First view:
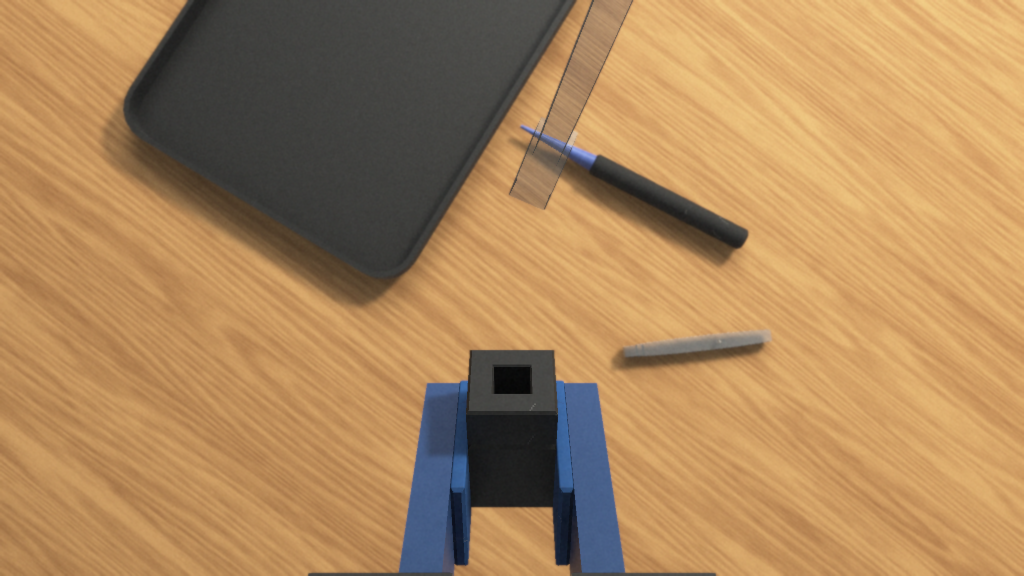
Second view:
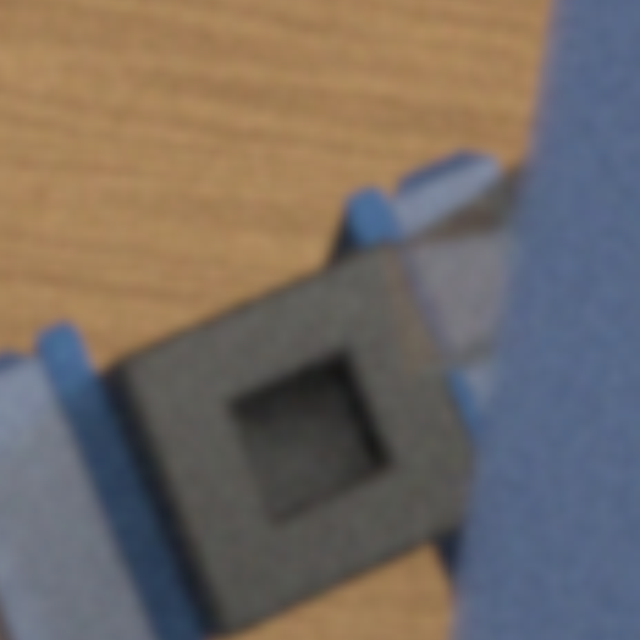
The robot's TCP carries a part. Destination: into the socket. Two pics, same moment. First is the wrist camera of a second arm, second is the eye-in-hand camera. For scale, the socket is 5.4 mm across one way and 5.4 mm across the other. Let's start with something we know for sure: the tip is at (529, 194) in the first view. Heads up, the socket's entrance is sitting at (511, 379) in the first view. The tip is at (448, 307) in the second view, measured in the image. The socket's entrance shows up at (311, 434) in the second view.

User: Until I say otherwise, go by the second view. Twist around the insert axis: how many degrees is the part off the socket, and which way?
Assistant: 13°, clockwise
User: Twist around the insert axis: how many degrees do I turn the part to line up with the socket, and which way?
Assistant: 13°, counterclockwise
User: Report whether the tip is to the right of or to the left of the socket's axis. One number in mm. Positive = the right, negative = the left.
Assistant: 1.0
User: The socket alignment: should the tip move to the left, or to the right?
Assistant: left
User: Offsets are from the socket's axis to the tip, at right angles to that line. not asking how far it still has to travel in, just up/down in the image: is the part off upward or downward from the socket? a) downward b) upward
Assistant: b
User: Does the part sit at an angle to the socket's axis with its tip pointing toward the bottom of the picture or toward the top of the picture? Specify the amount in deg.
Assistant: 11° down
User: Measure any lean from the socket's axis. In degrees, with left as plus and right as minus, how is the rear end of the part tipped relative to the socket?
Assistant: -16°
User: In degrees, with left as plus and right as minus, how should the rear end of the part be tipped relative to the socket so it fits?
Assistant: +16°
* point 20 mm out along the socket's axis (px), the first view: (511, 273)
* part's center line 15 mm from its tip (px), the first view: (576, 85)
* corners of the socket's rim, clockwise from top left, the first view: (494, 365), (529, 365), (530, 392), (493, 392)
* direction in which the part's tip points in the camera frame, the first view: [-0.34, 0.75, 0.57]
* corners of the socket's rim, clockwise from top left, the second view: (230, 402), (345, 350), (391, 465), (276, 519)
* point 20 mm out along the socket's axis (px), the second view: (377, 409)
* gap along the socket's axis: 30.5 mm
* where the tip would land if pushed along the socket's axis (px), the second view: (337, 360)
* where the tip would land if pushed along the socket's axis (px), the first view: (526, 367)
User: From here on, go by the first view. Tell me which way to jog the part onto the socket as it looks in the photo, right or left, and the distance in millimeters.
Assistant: Left, 2.2 millimeters
